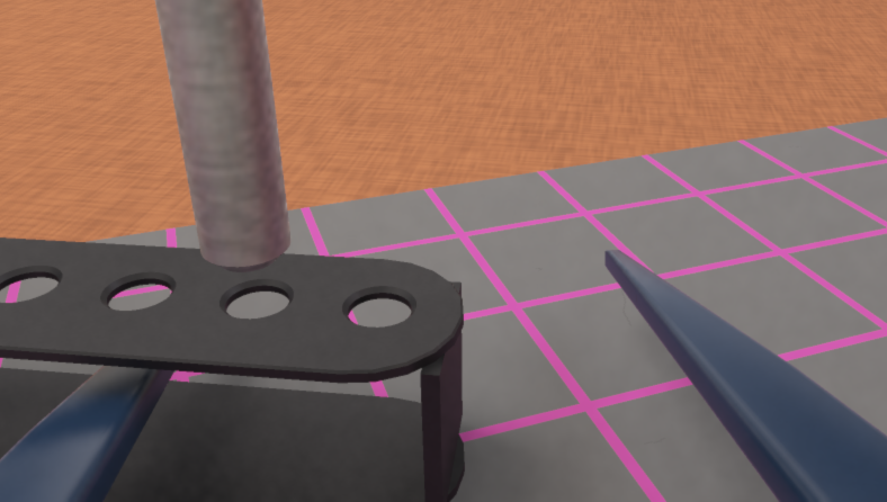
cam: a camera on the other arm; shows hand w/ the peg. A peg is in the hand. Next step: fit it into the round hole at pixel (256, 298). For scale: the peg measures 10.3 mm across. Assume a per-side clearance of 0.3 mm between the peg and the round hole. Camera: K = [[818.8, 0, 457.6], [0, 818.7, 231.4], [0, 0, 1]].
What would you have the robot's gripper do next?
Move the peg 36.2 mm away from the camera. Then push it straight in.
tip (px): (248, 257)
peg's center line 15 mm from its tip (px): (230, 137)
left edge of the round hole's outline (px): (224, 303)
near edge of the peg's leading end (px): (250, 271)
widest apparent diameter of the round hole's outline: 65 px
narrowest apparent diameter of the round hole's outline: 33 px
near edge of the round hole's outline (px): (259, 315)
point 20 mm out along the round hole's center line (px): (241, 192)
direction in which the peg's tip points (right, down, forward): [0.01, 0.88, 0.47]
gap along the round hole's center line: 28.1 mm
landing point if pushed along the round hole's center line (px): (275, 439)
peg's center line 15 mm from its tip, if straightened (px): (230, 137)
